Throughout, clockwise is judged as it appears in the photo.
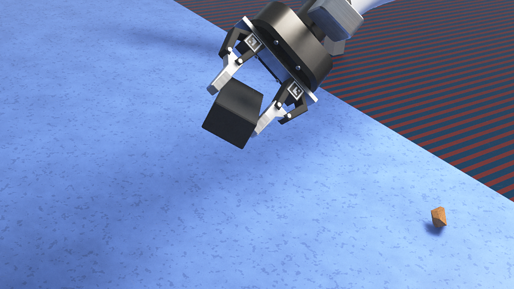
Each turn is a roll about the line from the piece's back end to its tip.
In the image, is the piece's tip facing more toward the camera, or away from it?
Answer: Toward
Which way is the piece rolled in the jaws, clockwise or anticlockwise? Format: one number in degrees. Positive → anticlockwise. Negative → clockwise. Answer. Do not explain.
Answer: +19
